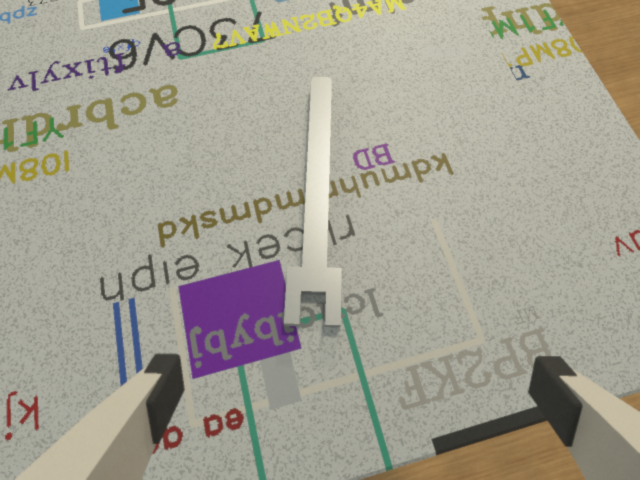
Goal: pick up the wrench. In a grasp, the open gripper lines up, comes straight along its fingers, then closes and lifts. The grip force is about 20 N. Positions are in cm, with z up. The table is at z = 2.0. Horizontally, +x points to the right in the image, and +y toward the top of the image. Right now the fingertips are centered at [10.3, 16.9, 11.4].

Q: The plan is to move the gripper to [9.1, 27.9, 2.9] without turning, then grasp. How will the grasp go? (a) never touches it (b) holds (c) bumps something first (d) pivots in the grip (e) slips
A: b

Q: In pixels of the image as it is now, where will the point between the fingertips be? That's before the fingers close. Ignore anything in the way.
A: [318, 184]
